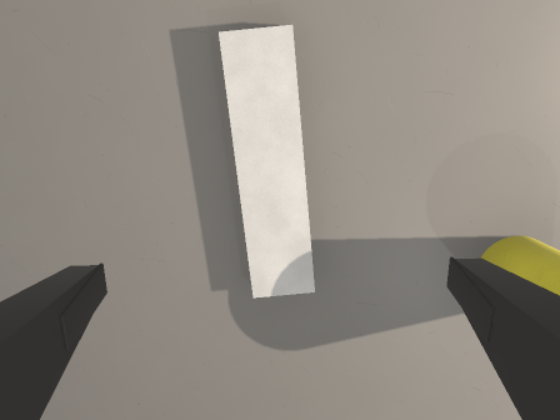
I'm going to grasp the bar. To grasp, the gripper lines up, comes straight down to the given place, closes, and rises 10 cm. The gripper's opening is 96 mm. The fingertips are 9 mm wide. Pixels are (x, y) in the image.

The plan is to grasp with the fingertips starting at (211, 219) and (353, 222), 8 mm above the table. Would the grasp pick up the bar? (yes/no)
yes
